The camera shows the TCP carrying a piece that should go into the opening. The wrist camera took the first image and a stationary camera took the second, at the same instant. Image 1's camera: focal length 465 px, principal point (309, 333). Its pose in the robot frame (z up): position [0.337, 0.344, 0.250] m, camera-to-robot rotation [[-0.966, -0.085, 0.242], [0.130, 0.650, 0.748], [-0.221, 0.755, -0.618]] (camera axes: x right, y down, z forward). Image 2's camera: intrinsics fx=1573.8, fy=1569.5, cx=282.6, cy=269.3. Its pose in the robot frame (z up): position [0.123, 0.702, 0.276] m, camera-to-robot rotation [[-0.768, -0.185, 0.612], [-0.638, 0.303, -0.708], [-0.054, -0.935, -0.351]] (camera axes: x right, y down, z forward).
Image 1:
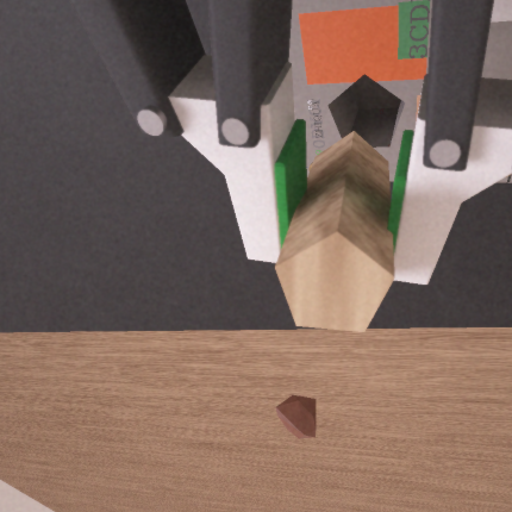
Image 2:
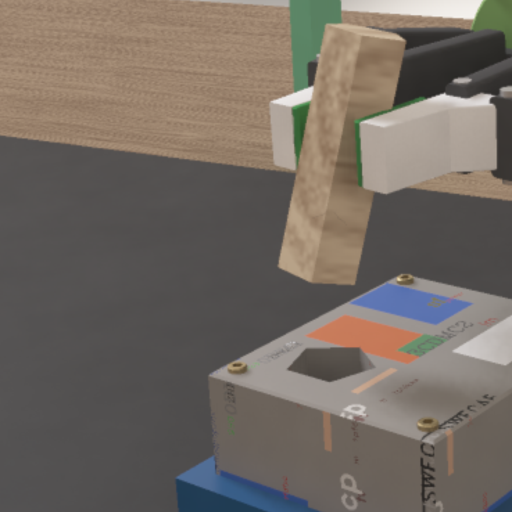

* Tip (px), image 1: (350, 171)
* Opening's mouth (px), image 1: (366, 116)
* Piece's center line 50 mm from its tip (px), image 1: (338, 254)
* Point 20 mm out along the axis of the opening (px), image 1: (355, 150)
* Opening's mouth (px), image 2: (331, 362)
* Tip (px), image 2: (318, 272)
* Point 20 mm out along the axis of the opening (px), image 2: (328, 291)
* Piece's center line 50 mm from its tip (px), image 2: (357, 81)
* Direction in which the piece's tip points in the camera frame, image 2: [-0.19, 0.95, 0.26]
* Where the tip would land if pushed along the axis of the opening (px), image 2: (322, 366)
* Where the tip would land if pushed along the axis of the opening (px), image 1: (364, 125)
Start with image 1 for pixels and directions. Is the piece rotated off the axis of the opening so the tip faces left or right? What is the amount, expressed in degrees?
Left, 3°
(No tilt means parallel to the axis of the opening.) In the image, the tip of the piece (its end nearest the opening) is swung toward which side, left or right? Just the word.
left
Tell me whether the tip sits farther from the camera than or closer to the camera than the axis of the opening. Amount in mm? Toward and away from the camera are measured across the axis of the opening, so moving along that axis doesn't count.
Farther, 2.9 mm
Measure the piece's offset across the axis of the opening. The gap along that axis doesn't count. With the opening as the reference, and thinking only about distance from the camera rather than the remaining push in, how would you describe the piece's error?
Further from the camera than the target
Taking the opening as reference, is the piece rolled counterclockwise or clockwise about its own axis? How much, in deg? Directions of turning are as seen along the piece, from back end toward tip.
Clockwise, 7°
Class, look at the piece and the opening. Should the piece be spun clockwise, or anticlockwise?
anticlockwise
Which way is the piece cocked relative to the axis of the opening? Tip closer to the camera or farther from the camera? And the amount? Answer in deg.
Farther, 15°
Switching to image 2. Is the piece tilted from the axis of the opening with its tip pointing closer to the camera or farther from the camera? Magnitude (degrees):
Closer, 5°
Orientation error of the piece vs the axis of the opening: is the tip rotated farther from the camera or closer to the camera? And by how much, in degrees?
Closer, 5°
